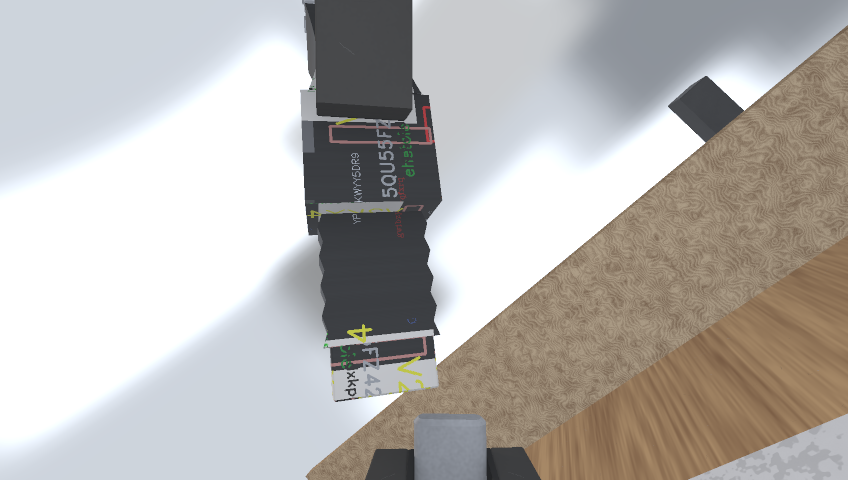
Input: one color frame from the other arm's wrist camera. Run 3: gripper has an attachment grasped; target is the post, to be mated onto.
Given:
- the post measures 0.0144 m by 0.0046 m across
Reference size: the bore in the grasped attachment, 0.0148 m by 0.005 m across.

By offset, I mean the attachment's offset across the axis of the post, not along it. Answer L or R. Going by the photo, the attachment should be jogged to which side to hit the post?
R
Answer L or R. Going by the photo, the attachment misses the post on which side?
L
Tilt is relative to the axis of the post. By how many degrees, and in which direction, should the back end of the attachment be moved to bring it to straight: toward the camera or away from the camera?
14°, toward the camera
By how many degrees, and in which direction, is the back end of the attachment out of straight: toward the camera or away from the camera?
14°, away from the camera
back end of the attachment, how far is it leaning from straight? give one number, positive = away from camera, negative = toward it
+14°
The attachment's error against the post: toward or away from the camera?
Toward
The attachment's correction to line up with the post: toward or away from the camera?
Away
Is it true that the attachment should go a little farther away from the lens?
Yes
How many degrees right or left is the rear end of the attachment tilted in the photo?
5° left.
